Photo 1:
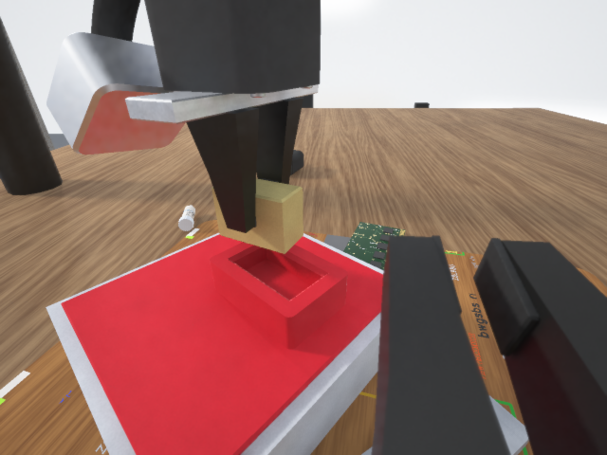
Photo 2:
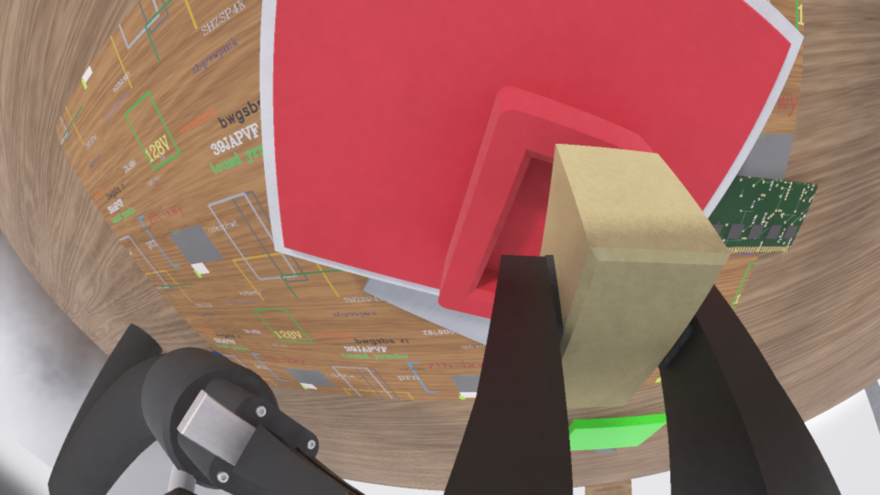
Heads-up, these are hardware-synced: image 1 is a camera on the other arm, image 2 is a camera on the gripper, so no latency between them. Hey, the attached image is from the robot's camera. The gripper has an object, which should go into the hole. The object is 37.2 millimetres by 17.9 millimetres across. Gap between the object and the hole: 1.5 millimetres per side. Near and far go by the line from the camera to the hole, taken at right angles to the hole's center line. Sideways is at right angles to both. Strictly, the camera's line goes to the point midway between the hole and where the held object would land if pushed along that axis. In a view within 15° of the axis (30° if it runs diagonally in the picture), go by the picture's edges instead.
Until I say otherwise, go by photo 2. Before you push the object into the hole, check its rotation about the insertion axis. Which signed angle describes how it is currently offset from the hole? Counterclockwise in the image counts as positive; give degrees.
+16°
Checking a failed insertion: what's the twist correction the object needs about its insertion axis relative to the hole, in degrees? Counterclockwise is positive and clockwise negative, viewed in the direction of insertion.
-16°
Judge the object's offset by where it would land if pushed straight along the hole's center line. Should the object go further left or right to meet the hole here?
left
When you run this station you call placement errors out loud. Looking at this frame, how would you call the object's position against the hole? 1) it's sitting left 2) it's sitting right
2
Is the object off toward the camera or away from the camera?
toward the camera
